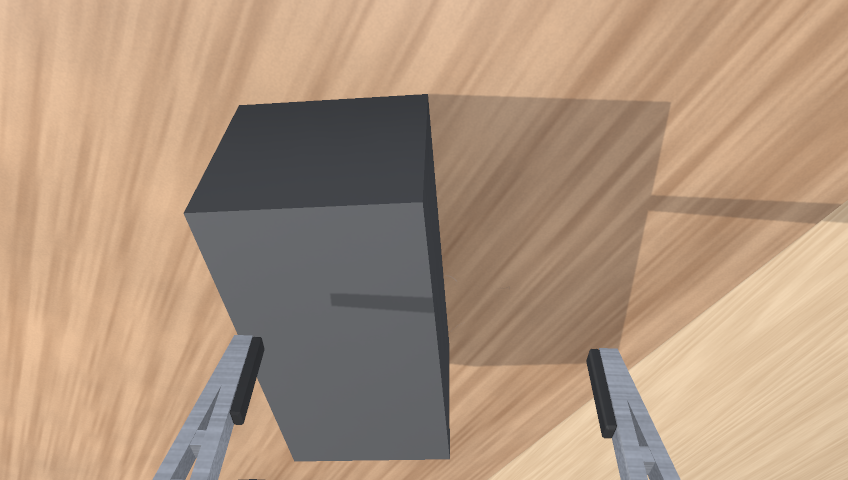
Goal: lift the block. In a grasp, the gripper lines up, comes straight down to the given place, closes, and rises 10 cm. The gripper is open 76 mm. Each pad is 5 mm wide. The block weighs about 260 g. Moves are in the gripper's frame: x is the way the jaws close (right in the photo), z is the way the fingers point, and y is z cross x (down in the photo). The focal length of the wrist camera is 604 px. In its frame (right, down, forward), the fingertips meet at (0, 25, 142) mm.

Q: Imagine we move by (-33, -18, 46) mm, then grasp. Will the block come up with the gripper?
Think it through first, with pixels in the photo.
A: Open fingertips: (169, 163) and (448, 172)
Their height above the table: 18 mm
Way in: clear.
The fingers overlap it by 31 mm from their tips.
Width at the pads: 54 mm
Once gripped, the pads press on it about 10° from head-on.
Weight: about 260 g
Center of mass: (353, 298), 45 mm horizontally from the middle of where it's gripped
The pads can hold that.
Answer: Yes.

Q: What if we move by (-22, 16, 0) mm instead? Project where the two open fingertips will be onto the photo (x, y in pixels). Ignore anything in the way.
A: (187, 378) and (488, 389)

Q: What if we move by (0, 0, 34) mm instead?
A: (291, 245) and (566, 255)
